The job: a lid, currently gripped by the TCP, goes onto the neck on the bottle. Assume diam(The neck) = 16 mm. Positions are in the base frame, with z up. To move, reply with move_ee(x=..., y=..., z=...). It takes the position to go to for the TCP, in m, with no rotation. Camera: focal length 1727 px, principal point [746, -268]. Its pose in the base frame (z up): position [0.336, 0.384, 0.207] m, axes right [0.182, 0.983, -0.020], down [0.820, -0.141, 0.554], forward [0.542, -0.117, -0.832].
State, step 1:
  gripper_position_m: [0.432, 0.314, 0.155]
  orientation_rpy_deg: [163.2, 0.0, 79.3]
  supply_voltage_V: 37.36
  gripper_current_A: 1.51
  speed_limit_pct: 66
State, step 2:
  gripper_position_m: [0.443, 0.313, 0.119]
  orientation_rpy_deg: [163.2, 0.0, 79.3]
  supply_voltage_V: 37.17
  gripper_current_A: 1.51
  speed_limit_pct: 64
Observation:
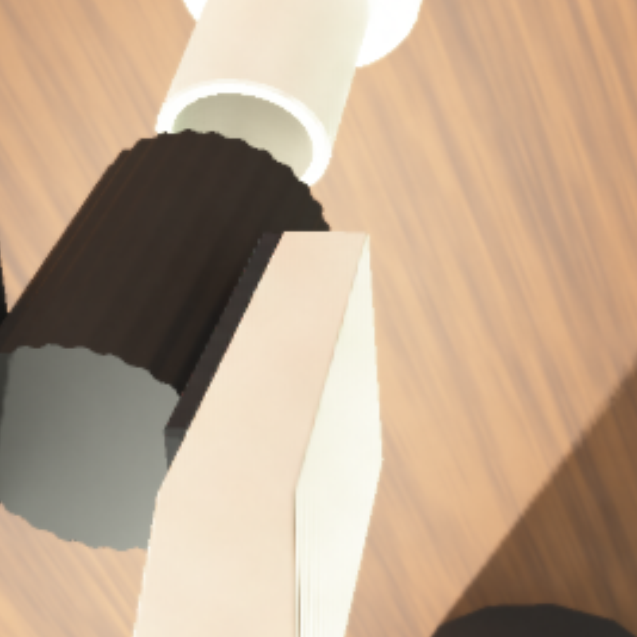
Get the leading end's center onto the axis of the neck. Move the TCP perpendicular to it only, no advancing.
move_ee(x=0.443, y=0.313, z=0.119)
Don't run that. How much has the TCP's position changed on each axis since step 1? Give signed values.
[0.011, -0.001, -0.036]
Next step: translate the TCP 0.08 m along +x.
move_ee(x=0.523, y=0.313, z=0.119)
